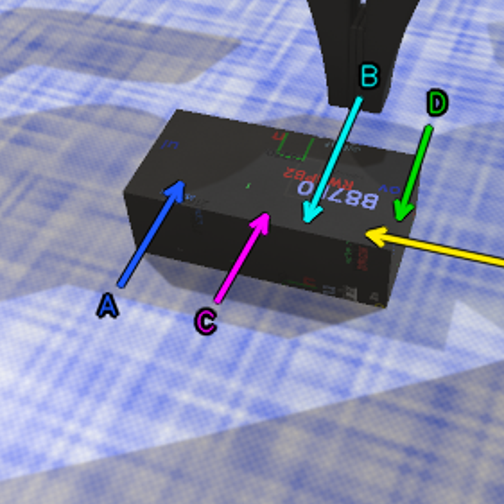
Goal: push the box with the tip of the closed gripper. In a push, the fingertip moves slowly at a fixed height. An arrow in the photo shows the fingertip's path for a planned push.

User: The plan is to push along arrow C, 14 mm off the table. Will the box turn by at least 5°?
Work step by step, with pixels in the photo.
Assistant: The push goes from [217, 300] to [265, 216].
In the photo, it goes mostly up.
The center of mass is at [276, 204]. Projected to the push's height, it's at [276, 197].
The push's line passes through the center of mass.
Pushing up, through the center of mass, slides it with almost no turn.
Answer: No
